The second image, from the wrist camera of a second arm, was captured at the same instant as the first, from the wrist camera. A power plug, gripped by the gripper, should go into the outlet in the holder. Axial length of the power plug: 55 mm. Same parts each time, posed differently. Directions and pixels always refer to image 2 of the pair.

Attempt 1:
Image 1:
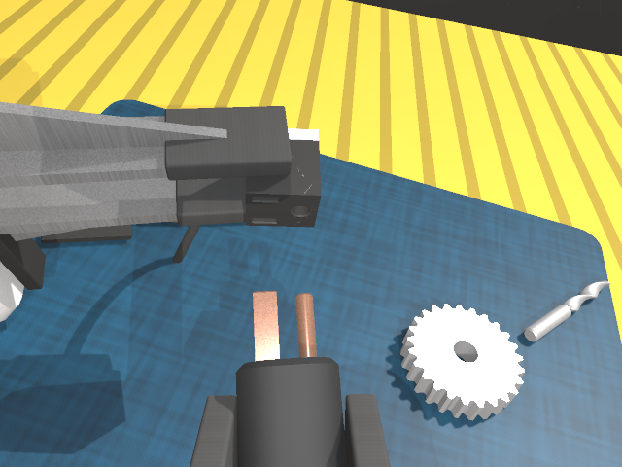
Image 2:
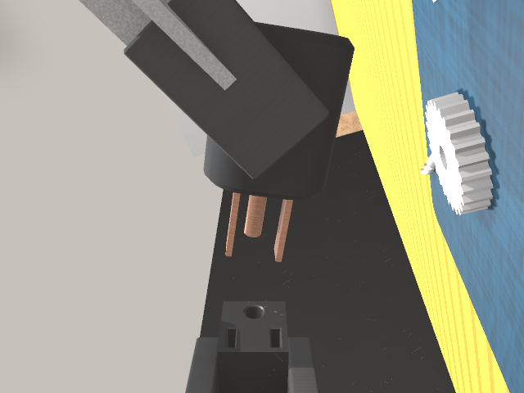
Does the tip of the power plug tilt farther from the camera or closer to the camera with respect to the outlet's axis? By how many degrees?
3° closer

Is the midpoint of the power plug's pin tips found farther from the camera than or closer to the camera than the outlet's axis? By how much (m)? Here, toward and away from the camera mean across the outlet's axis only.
0.0003 m farther
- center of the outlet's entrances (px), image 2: (253,324)
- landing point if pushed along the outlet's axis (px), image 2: (253,323)

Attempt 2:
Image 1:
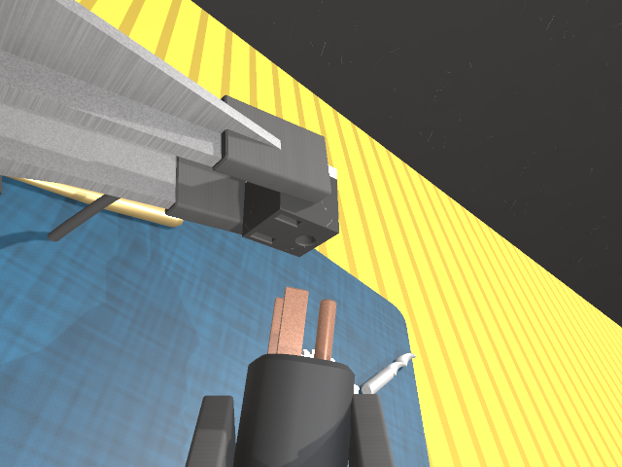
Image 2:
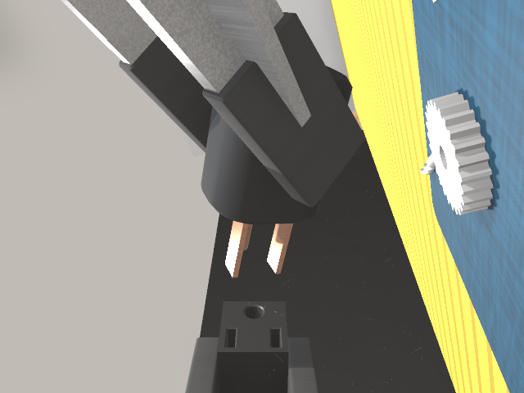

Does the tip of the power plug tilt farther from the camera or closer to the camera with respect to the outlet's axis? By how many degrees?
1° farther

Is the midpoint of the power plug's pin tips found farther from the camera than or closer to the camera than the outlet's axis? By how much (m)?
0.0051 m farther
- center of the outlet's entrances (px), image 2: (253,324)
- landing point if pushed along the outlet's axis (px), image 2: (247,313)

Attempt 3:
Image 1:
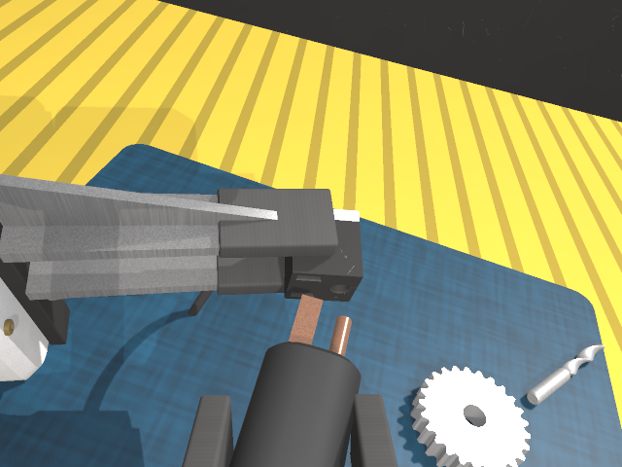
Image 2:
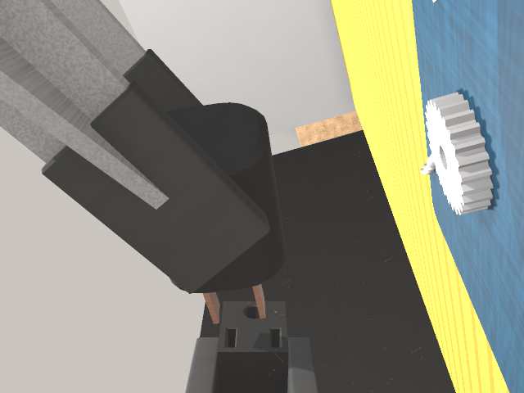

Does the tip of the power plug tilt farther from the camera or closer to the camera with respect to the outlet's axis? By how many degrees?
15° farther

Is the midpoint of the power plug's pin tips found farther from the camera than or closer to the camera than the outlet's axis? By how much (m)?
0.0002 m farther
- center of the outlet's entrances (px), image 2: (253,324)
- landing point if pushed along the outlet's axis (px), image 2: (240,324)

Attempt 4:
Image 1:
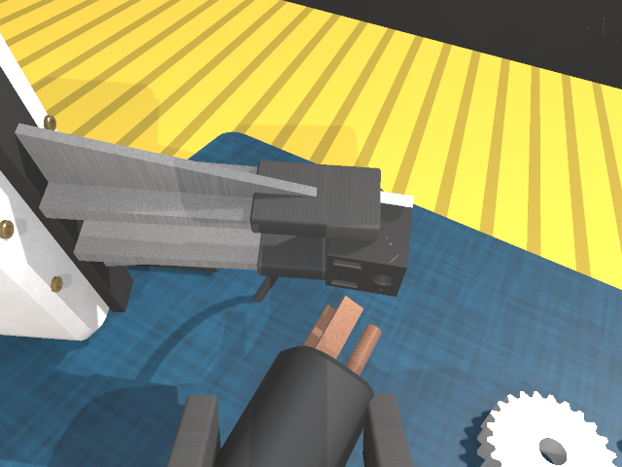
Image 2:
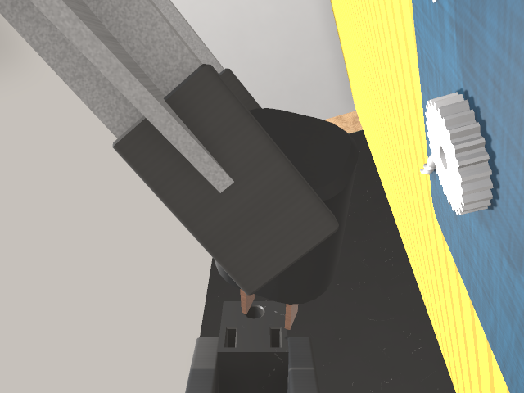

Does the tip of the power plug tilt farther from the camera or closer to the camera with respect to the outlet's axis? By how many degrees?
19° farther

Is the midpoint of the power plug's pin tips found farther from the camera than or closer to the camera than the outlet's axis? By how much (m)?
0.0004 m farther
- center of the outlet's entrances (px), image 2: (253,324)
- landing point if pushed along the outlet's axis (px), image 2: (275,323)
